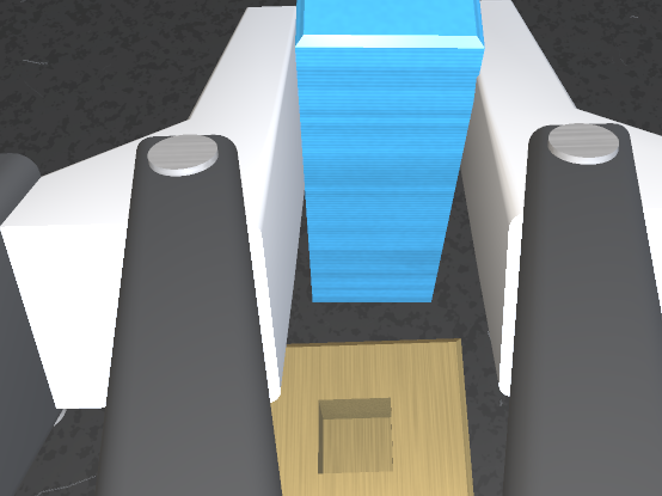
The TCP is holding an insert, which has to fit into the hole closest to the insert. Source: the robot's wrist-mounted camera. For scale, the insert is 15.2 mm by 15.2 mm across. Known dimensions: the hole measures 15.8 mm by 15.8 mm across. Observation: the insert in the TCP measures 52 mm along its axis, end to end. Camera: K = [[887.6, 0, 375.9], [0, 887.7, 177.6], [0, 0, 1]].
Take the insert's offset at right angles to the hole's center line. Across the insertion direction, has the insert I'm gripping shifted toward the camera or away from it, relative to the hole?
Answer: It has shifted toward the camera.
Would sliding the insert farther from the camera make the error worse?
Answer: No
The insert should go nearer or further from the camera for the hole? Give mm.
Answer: Further, 0.6 mm.
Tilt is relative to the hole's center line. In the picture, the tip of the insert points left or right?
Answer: left
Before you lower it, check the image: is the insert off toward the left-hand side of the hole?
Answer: No
